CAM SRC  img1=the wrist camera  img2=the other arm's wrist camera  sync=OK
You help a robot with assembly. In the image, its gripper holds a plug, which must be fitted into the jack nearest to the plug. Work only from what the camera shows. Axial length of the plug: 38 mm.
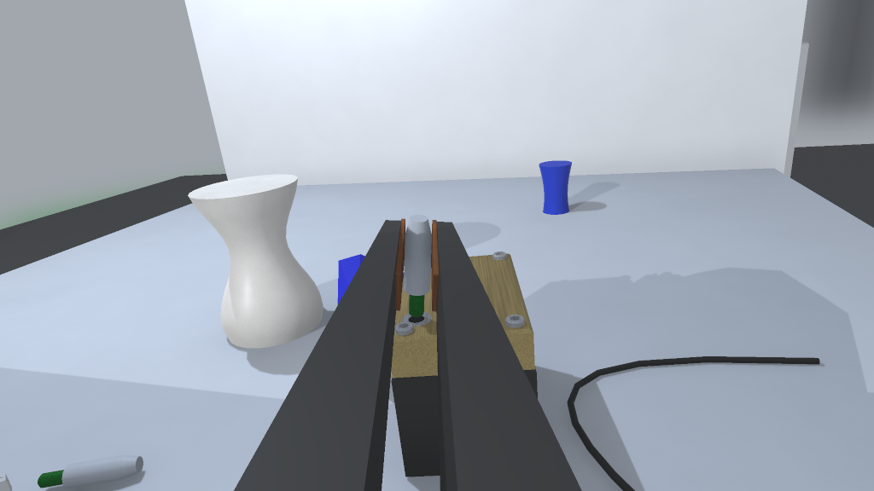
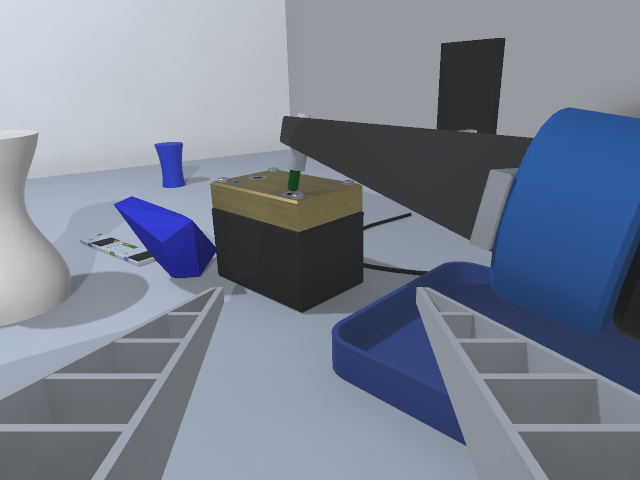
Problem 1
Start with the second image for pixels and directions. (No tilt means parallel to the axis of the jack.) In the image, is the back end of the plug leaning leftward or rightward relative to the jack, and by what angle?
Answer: Rightward, 11°

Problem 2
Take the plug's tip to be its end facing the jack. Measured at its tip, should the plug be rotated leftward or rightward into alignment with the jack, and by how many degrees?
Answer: Rightward, 11°
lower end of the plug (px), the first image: (416, 314)
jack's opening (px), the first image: (416, 319)
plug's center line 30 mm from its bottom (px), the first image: (418, 240)
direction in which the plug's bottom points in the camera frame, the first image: [-0.04, 0.89, 0.45]
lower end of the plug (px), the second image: (292, 190)
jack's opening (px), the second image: (292, 194)
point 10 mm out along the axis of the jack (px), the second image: (291, 174)
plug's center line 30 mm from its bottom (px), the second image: (301, 130)
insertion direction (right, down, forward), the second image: [0.02, 0.94, 0.33]
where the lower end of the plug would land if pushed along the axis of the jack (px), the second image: (292, 194)
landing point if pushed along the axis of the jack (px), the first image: (416, 319)
